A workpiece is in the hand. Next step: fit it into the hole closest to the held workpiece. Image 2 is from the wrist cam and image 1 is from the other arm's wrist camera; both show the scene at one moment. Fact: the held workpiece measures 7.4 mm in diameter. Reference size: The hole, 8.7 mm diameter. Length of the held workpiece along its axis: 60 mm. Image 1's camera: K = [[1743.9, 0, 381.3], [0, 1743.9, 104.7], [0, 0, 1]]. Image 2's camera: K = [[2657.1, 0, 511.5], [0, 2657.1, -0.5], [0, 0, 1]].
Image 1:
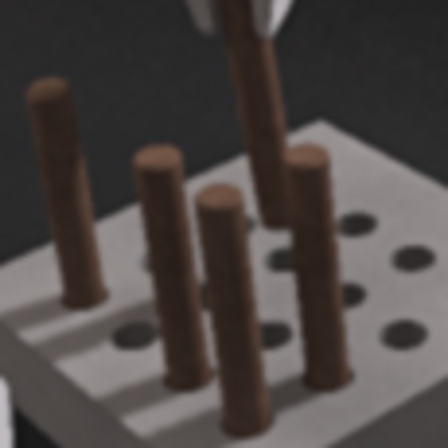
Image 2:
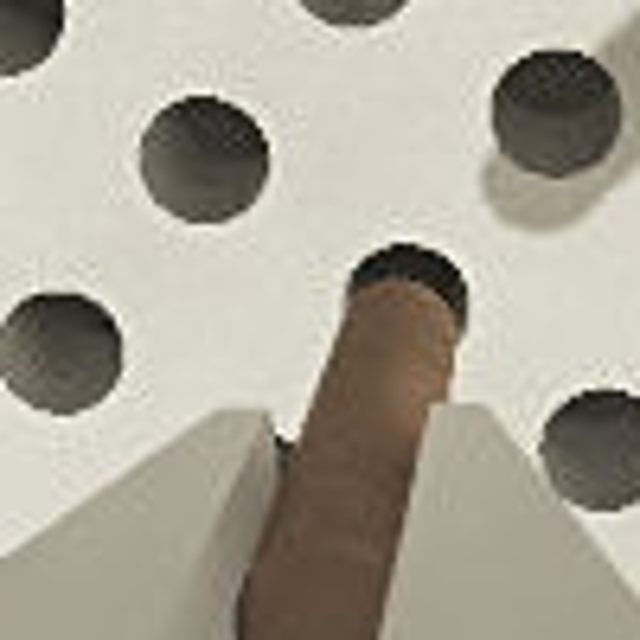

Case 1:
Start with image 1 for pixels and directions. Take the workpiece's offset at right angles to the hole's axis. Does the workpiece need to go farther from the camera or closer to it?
Farther from the camera, by 0.8 mm.

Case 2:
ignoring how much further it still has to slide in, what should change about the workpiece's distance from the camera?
make it farther

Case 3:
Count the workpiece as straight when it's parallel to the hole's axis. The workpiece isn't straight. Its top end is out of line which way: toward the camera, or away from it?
toward

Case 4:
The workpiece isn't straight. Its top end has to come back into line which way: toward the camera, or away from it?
away

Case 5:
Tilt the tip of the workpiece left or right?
Left

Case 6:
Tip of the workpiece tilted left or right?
Right

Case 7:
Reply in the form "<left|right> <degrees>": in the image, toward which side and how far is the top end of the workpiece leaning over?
left 3
